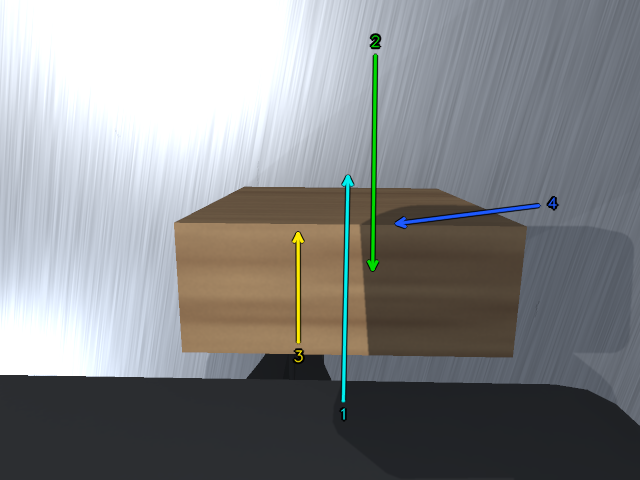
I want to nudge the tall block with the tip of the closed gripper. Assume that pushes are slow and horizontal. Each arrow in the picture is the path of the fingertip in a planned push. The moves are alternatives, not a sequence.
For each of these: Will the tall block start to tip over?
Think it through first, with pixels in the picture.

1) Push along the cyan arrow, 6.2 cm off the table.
Center of mass: (342, 249)
Path: (343, 400) to (348, 176)
The push is 6.2 cm up, and the edge of the base is 1.3 cm past the center of mass.
Tipping takes table friction over about 0.2, and most tables have more.
Answer: Yes.

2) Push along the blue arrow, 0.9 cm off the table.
Center of mass: (342, 249)
Path: (538, 205) to (396, 223)
The push is 0.9 cm up, and the edge of the base is 3.4 cm past the center of mass.
Tipping takes table friction over about 3.8, and most tables have less.
Answer: No.
